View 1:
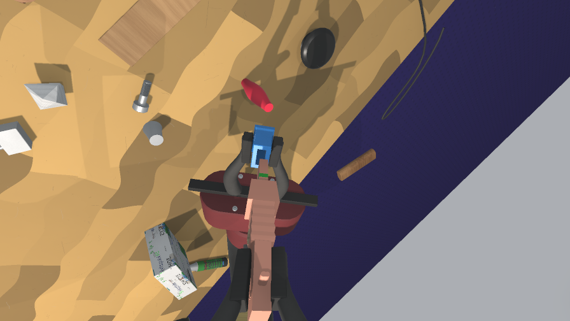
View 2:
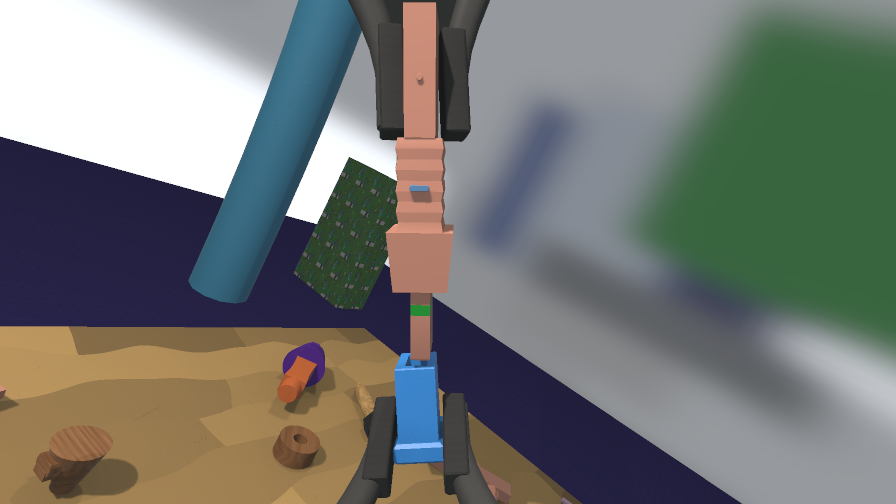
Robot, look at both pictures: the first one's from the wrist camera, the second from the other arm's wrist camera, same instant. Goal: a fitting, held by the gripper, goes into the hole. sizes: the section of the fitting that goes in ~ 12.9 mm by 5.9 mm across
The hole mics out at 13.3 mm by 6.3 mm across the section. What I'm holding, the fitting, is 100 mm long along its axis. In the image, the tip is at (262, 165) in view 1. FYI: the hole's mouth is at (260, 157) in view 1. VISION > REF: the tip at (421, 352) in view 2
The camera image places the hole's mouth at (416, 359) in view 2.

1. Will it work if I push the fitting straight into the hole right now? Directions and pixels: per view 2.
No. Tilt the fitting's back end 3° left and 9° farther from the camera, pivoting on its tip. Move the fitting 1.8 mm left and 4.3 mm farther from the camera. Then slide it straight in.
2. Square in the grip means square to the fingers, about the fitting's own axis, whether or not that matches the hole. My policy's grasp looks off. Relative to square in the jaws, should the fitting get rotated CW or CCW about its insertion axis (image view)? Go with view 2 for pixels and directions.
CCW
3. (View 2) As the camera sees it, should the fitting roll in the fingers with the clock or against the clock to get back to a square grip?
against the clock
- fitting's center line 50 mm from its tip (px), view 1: (261, 224)
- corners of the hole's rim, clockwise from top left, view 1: (257, 148), (266, 150), (263, 165), (255, 164)
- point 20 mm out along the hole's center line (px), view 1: (258, 173)
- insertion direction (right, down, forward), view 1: [0.00, -0.54, 0.84]
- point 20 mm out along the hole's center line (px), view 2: (413, 299)
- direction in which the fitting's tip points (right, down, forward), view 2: [-0.01, 0.98, 0.18]
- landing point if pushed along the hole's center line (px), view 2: (422, 363)
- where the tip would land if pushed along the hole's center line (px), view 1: (262, 162)
